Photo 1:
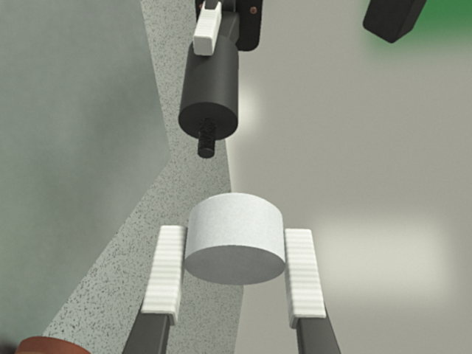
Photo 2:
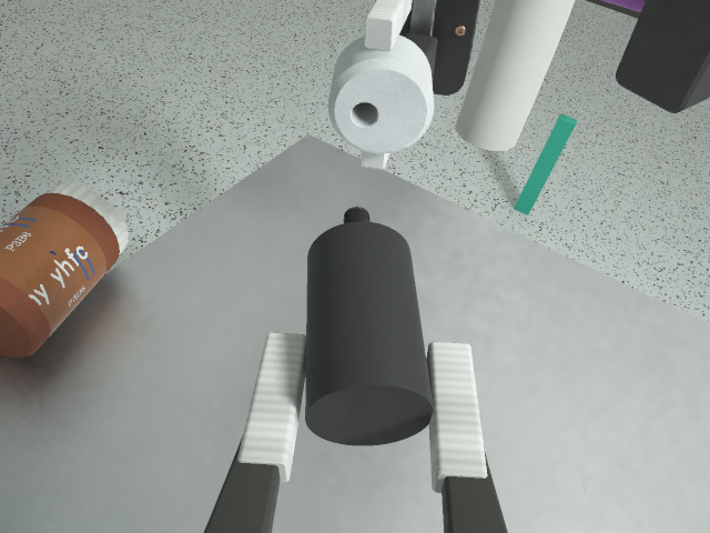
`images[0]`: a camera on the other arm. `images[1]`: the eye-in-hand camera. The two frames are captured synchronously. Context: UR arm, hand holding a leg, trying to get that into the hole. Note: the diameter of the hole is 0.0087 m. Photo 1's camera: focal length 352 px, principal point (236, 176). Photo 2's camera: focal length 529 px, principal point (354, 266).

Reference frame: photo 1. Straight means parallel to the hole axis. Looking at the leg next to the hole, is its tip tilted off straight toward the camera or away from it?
Its tip is tilted off away from the camera.

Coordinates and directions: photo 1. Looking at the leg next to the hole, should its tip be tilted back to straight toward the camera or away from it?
Its tip should be tilted back toward the camera.

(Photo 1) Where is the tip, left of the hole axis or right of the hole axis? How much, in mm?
13.2 mm left

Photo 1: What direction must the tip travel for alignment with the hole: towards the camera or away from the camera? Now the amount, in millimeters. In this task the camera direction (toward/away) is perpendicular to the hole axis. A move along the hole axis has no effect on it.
1.3 mm towards

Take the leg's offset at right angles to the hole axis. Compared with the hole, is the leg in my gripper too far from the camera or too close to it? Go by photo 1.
It's too far from the camera.
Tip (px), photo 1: (205, 154)
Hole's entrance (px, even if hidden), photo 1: (233, 221)
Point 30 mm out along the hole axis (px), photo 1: (235, 162)
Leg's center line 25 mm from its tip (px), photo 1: (209, 111)
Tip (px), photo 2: (356, 216)
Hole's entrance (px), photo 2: (364, 115)
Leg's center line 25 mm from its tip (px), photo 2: (360, 278)
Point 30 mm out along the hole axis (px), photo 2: (359, 170)
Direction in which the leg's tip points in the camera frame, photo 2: [-0.04, -0.73, 0.68]
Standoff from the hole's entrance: 34.6 mm
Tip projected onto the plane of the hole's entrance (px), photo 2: (362, 149)
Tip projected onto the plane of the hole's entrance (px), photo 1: (199, 221)
